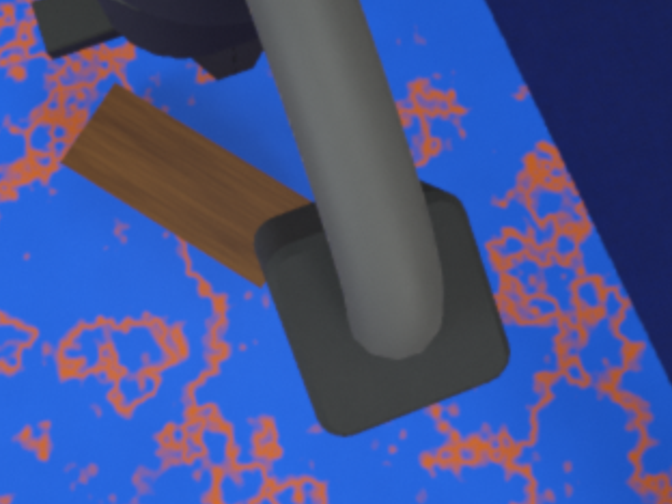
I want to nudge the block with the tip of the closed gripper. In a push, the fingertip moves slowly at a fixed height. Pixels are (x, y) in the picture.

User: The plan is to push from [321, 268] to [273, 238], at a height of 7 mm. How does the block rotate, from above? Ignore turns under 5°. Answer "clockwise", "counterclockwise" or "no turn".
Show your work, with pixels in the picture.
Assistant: In the picture, it goes mostly left.
The center of mass is at [188, 186].
The push's line passes through the center of mass.
Pushing left, through the center of mass, slides it with almost no turn.
Answer: no turn
